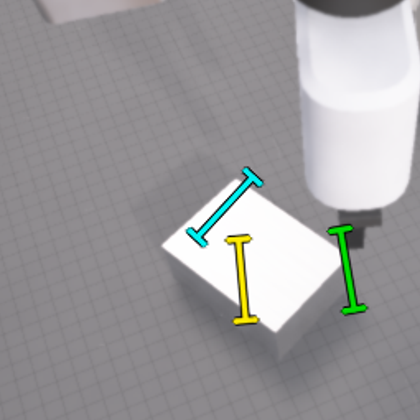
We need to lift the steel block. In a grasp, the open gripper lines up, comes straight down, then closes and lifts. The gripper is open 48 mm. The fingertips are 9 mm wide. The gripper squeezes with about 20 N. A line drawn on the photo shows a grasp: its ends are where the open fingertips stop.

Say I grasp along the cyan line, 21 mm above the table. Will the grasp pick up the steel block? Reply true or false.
false
